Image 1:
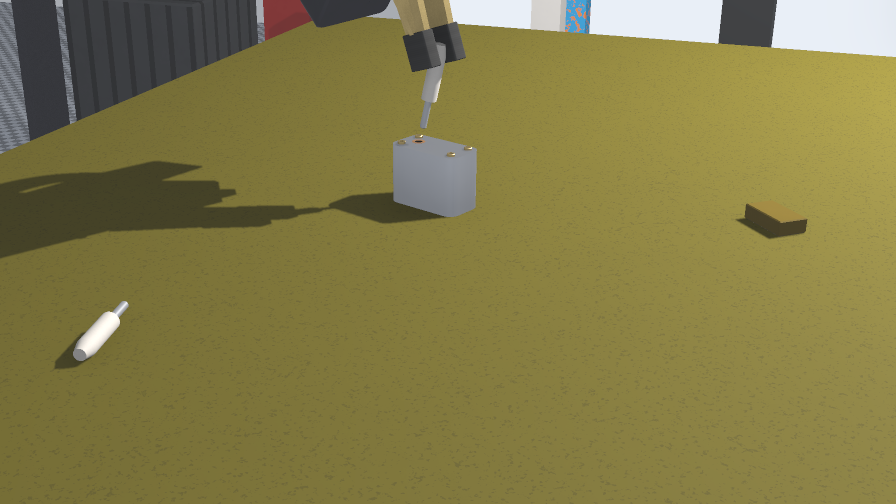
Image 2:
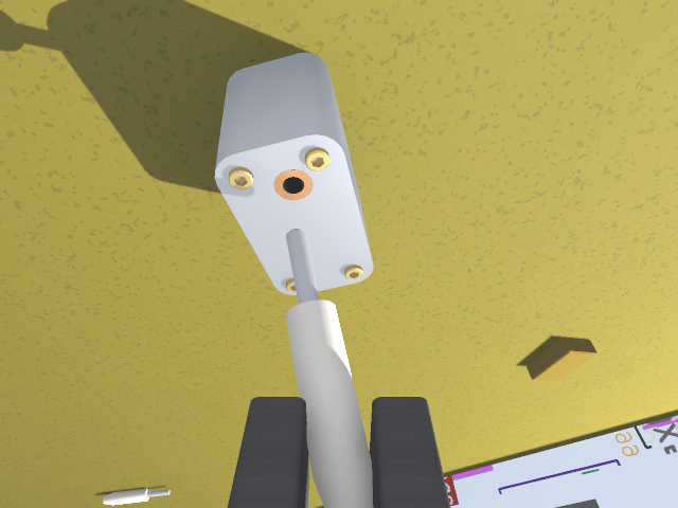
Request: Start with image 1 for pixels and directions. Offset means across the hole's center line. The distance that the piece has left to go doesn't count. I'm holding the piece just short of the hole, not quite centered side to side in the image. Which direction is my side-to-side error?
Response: Rightward.
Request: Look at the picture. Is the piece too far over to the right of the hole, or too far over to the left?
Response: right
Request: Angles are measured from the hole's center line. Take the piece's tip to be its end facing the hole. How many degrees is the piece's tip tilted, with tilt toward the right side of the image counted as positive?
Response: -11°
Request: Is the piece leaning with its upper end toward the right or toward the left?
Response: Its upper end is leaning toward the right.
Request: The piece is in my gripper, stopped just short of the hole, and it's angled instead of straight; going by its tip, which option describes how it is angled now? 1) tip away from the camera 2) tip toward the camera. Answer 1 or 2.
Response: 1
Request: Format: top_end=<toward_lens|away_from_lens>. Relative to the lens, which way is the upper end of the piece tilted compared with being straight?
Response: top_end=toward_lens
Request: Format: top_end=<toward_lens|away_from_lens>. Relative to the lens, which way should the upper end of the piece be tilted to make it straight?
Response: top_end=away_from_lens
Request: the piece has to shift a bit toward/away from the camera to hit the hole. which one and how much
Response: away, 3.8 mm
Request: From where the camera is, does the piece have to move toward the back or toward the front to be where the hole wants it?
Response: back
